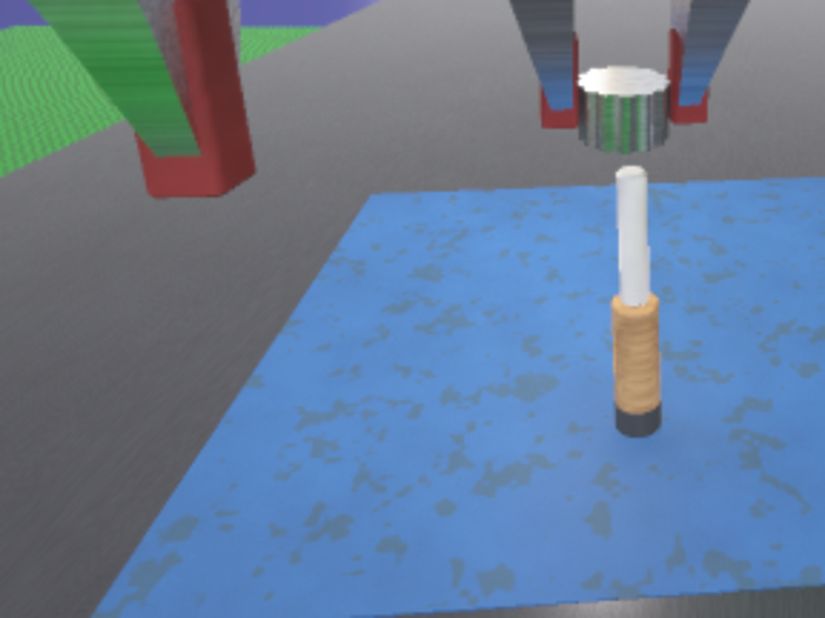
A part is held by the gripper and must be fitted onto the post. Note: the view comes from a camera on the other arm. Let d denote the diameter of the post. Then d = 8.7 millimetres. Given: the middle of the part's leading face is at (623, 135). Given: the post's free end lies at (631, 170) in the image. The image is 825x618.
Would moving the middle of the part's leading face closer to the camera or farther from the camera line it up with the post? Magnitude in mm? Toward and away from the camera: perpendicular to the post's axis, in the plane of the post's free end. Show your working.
Leading end at (623, 135), post at (631, 170)
Gap along the axis ≈ 10.7 mm
Pushed straight on, it lands at (624, 170)
Its miss has a component of 0.2 px closer to the camera
Scale that way ≈ 1.36 px/mm
Offset = 0.2 / 1.36 = 0.1 mm
=> Farther, 0.1 mm

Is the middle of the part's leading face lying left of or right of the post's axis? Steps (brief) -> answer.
Leading end at (623, 135), post at (631, 170)
Gap along the axis ≈ 10.7 mm
Pushed straight on, it lands at (624, 170)
Its miss has a component of 6.6 px left
Scale that way ≈ 3.5 px/mm
Offset = 6.6 / 3.5 = 1.9 mm
=> Left

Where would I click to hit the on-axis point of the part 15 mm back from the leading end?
(624, 85)
